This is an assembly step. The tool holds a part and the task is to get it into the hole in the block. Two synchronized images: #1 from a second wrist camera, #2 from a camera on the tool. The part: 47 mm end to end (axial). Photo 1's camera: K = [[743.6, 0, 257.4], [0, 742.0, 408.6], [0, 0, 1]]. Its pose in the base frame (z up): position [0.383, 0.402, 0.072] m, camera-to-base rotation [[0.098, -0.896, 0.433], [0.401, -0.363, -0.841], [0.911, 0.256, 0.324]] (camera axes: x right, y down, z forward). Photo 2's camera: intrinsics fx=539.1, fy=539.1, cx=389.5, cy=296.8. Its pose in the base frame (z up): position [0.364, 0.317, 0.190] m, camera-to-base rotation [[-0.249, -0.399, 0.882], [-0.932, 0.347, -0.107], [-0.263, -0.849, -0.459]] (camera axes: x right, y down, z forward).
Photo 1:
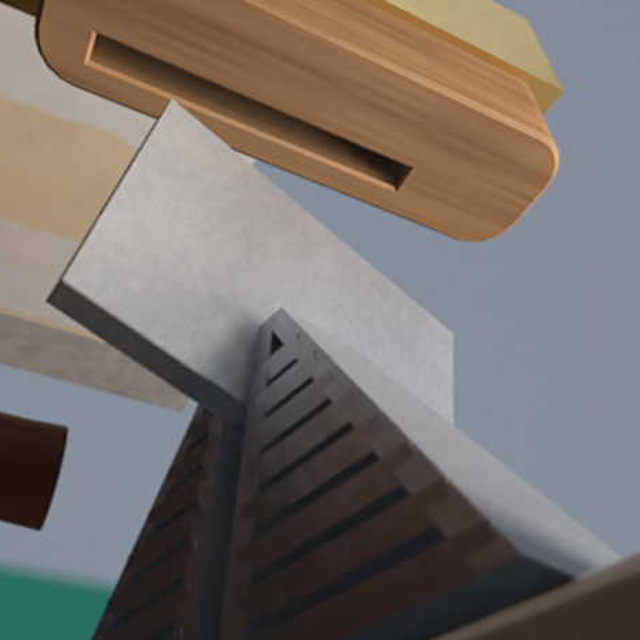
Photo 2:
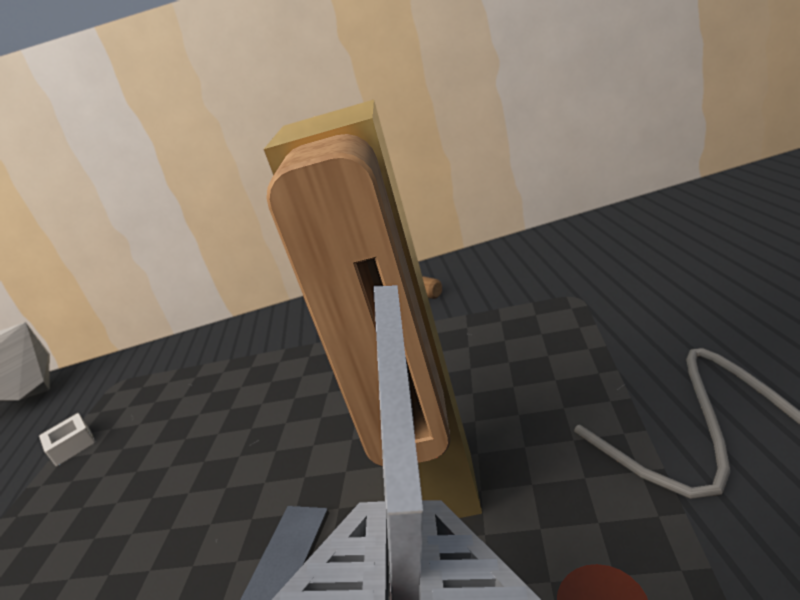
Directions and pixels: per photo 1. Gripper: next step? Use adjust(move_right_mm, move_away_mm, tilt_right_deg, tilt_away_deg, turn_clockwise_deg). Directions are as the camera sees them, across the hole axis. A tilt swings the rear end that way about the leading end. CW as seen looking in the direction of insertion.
adjust(-9.3, -5.4, 10, 6, -14)

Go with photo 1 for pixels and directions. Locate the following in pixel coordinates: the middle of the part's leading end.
[316, 234]

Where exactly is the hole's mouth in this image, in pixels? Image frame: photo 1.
[258, 118]

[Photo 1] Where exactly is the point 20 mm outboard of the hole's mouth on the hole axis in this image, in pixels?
[258, 181]

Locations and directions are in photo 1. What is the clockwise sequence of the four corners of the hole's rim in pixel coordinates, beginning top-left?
[95, 35], [408, 168], [394, 188], [88, 62]

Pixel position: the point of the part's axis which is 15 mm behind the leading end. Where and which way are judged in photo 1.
[304, 287]

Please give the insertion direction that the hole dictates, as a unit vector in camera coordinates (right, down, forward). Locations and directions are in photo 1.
[0.00, -0.78, 0.63]

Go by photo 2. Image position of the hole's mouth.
[396, 359]

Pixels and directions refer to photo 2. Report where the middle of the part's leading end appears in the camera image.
[389, 392]

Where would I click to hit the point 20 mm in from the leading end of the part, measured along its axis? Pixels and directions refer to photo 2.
[394, 468]

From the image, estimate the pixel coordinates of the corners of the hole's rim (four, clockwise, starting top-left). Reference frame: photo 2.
[356, 264], [374, 259], [430, 438], [415, 441]

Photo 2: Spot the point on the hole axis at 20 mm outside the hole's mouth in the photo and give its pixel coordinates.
[398, 404]

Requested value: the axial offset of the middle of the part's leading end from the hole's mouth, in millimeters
28

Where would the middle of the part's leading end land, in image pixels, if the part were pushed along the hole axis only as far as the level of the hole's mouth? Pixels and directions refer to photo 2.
[387, 328]

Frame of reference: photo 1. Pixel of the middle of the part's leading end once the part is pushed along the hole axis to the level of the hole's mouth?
[308, 141]
